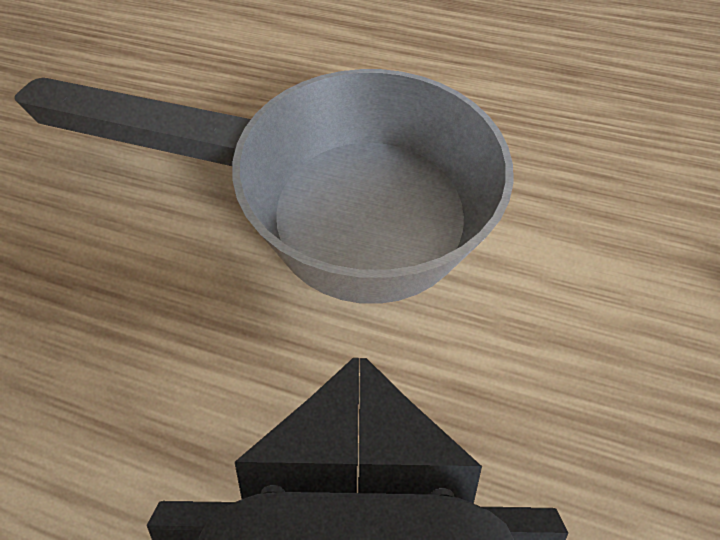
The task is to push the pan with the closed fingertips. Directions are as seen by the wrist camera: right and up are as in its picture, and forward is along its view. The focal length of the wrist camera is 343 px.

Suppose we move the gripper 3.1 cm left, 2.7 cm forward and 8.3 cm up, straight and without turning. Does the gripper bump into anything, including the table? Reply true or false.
true
